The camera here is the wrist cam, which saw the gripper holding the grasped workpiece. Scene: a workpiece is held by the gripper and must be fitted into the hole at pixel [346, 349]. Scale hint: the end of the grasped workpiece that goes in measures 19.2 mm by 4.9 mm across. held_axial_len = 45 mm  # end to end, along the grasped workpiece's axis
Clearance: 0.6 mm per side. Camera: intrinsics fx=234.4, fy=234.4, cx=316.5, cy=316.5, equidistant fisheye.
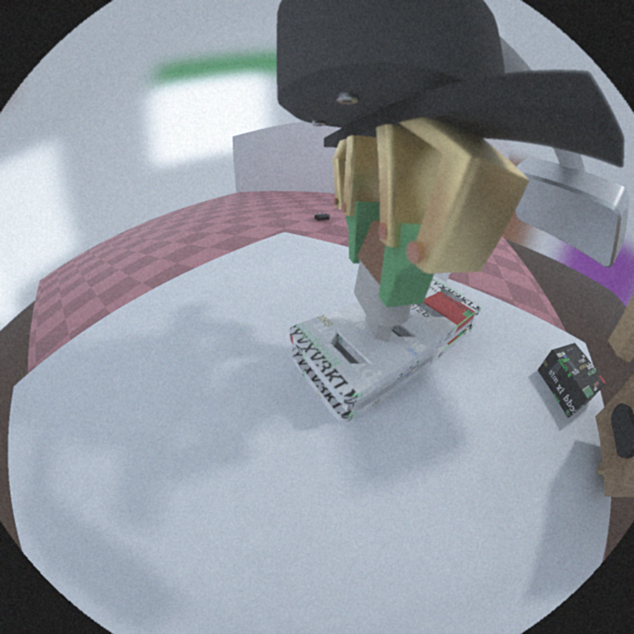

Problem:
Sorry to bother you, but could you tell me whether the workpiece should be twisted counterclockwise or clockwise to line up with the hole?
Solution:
Counterclockwise
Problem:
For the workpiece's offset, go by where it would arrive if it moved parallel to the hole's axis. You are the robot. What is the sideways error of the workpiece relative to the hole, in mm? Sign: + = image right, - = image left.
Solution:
+10.5 mm
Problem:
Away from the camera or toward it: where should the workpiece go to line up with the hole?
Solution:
Toward it
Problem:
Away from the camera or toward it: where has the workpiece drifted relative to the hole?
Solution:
Away from it
